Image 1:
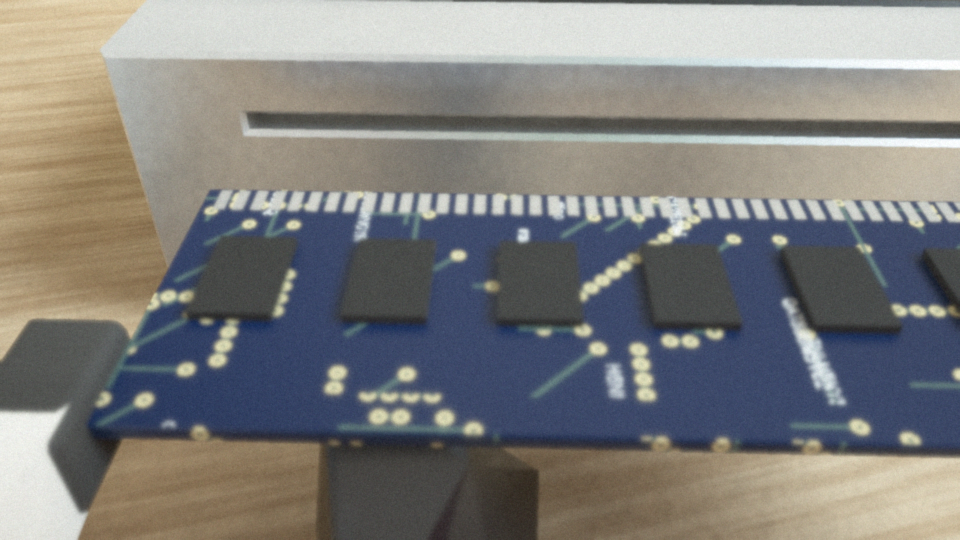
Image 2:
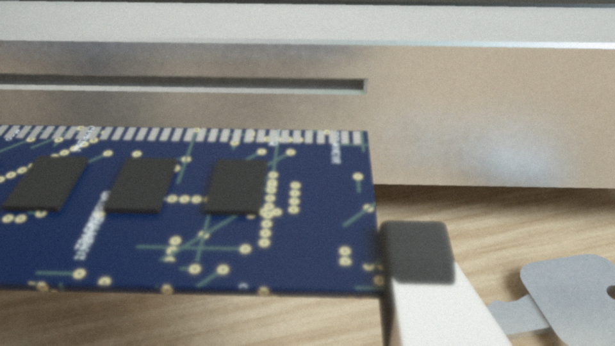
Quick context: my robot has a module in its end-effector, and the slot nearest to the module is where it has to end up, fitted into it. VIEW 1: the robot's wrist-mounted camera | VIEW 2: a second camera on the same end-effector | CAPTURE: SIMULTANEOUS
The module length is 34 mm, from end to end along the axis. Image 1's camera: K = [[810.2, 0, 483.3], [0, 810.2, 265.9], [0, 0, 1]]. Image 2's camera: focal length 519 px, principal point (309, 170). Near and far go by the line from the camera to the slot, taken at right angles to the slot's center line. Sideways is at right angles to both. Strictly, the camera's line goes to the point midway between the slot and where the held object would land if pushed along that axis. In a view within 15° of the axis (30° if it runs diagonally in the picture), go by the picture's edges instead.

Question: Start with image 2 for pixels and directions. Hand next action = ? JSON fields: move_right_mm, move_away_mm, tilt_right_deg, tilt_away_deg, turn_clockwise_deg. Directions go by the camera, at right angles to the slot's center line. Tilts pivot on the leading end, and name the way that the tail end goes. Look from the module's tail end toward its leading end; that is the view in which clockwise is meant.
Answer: {"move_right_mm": 0.0, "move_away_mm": 0.0, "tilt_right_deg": 0, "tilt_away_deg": 0, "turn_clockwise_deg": 0}
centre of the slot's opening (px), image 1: (634, 129)
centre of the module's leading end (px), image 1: (652, 201)
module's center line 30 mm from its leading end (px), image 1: (701, 409)
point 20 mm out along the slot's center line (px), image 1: (657, 221)
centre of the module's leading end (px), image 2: (82, 129)
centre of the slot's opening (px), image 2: (113, 82)
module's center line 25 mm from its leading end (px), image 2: (14, 233)
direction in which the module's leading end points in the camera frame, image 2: [0.03, -0.63, 0.78]
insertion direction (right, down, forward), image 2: [0.03, -0.63, 0.78]
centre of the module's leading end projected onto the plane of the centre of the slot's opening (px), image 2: (113, 82)
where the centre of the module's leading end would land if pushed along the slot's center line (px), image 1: (634, 129)
